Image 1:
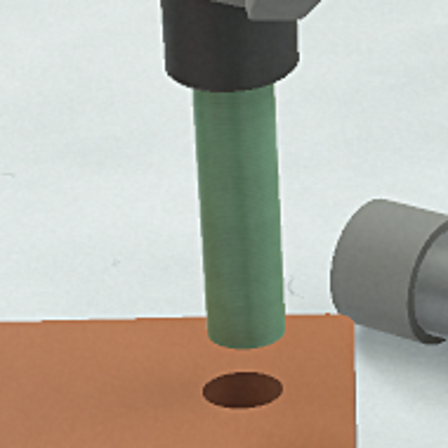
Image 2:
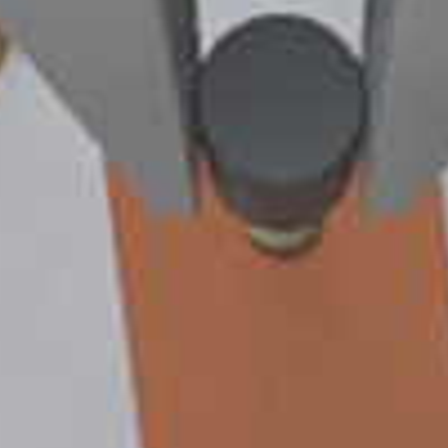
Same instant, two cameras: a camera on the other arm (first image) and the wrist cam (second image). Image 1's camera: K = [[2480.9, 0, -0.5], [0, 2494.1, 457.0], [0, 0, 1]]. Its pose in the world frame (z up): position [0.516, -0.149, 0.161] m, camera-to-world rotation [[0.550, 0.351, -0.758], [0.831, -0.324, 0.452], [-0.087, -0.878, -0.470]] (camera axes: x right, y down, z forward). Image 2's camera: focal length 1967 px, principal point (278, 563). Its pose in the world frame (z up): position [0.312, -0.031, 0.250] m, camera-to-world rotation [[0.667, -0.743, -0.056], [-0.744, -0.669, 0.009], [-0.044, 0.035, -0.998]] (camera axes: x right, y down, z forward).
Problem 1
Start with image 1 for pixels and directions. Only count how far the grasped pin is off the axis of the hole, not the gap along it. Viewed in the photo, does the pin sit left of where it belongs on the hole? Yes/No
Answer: No
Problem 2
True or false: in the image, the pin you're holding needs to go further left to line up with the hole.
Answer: True
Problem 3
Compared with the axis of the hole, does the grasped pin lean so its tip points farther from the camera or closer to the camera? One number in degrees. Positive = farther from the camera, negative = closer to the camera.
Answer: 2.5
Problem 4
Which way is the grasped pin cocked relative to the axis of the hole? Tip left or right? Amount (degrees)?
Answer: Right, 0.5°
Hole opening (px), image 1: (242, 390)
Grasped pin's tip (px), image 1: (246, 330)
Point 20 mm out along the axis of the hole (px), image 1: (234, 215)
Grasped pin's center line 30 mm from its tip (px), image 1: (231, 61)
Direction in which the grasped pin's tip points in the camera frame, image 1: [0.10, 0.86, 0.51]
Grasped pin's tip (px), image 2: (280, 205)
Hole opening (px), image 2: (285, 221)
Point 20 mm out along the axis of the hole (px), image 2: (276, 192)
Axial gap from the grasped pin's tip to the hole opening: 6.9 mm
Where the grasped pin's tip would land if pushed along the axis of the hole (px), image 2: (283, 215)
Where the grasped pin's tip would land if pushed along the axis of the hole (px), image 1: (248, 389)
